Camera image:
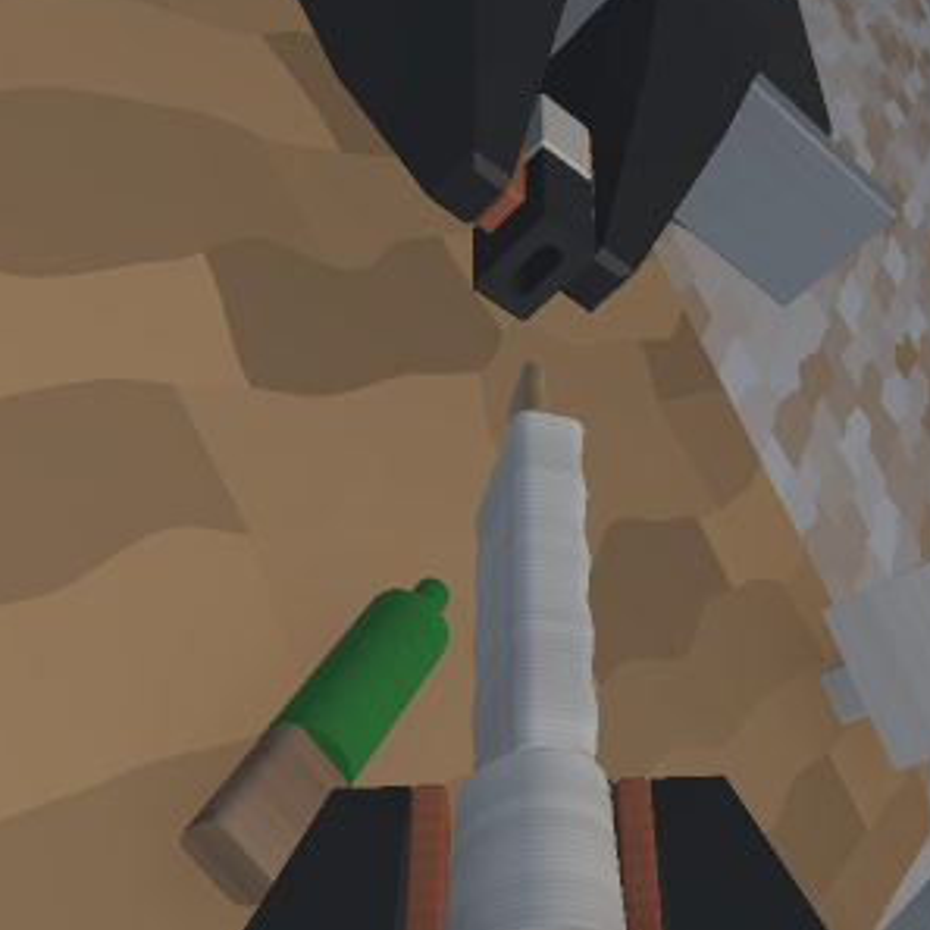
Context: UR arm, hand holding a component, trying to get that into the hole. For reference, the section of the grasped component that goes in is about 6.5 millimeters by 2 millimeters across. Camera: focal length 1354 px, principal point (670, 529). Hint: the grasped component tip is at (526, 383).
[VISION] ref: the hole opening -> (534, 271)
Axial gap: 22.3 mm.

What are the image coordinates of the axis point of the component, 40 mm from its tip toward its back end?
(531, 783)
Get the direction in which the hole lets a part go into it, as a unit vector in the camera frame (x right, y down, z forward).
[-0.08, -0.75, 0.66]
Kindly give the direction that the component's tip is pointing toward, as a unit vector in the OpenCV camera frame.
[-0.08, -0.75, 0.66]
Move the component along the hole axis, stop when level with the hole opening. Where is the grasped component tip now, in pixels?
(524, 230)
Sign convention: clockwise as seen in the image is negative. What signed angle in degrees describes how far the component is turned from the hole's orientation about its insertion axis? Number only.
24.9
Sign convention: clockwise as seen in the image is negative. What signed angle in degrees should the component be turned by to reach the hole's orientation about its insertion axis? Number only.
-24.9
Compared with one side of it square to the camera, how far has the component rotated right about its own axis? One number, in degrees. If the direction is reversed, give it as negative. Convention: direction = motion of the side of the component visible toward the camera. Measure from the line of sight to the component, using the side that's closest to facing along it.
15.9
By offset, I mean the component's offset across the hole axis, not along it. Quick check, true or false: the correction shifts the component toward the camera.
False
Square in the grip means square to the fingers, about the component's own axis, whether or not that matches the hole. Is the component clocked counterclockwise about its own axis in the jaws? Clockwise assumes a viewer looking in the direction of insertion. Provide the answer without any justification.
no
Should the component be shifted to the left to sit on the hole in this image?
No
